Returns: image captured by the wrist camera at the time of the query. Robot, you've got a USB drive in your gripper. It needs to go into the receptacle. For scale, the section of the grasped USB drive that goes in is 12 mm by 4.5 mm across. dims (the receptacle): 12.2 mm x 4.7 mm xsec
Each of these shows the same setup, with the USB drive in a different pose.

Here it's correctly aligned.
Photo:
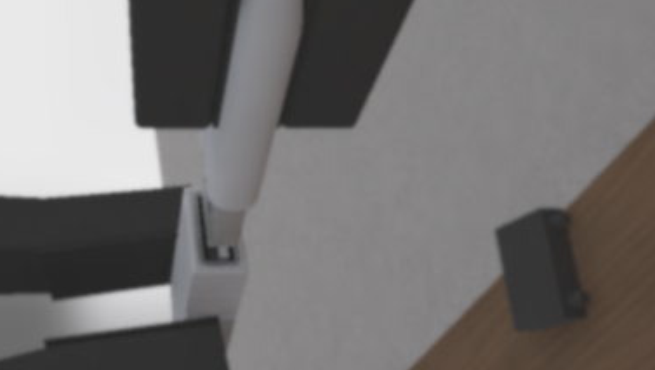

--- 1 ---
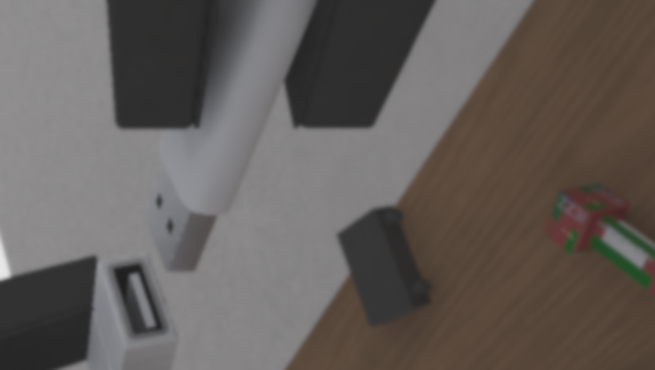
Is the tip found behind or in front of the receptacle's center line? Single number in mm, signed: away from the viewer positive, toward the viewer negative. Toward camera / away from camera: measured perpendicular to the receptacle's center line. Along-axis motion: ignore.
2

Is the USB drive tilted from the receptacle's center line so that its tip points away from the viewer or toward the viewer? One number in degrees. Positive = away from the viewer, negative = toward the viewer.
-14

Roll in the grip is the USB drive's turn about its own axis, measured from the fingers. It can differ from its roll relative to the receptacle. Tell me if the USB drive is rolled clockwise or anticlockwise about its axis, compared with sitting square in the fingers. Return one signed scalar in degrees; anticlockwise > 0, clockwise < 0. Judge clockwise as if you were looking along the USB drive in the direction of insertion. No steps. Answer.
13
